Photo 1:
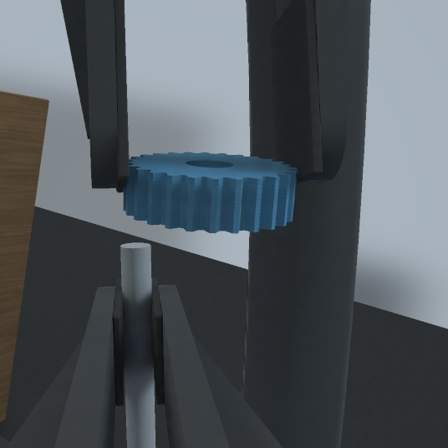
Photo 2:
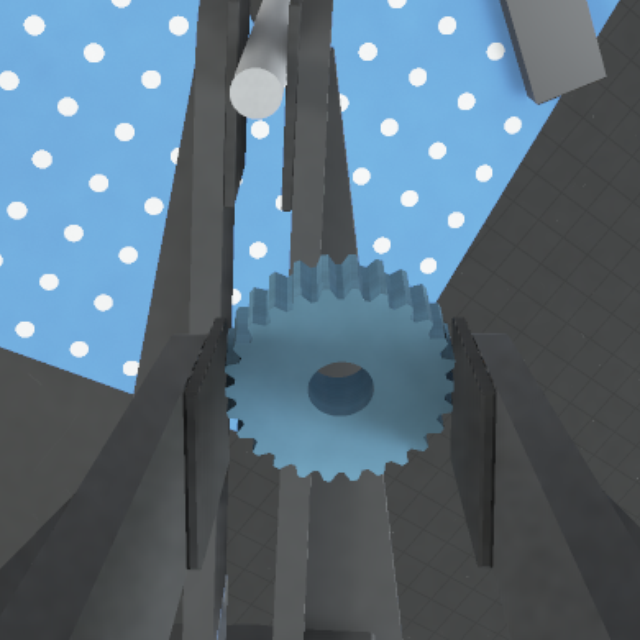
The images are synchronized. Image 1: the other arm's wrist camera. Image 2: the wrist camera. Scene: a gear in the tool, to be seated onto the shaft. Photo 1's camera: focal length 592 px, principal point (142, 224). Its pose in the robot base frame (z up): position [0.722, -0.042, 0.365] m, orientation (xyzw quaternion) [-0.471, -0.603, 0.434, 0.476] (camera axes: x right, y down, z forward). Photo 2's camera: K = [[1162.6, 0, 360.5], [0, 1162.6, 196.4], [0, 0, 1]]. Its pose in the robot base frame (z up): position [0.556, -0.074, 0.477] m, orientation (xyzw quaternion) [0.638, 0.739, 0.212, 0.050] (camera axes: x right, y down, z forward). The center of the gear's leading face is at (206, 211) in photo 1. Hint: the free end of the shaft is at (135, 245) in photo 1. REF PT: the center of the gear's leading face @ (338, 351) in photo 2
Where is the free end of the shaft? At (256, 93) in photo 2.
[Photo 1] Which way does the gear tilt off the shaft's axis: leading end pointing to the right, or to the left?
left

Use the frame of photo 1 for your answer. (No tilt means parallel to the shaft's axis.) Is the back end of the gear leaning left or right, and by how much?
Right, 3°

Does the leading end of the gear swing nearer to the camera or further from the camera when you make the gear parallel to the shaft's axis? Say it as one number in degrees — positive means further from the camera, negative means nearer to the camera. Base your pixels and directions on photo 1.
-6

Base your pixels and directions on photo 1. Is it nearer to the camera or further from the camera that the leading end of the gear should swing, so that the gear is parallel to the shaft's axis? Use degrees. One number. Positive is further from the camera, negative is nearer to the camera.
-6
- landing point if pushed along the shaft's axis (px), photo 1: (207, 275)
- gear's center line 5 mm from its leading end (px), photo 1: (208, 181)
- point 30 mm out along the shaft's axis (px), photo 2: (232, 174)
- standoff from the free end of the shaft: 11.0 mm

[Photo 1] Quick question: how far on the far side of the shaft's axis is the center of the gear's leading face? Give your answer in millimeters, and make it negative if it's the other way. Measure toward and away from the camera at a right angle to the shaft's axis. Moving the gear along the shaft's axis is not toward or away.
-28.7
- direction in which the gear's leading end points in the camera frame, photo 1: [-0.03, 0.97, 0.25]
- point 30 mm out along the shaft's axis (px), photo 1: (131, 105)
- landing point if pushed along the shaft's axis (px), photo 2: (339, 311)
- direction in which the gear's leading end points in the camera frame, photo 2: [-0.05, -0.45, 0.89]

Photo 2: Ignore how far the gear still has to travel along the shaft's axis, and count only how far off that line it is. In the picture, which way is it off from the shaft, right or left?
right

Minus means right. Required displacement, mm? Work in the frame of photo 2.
14.0 mm
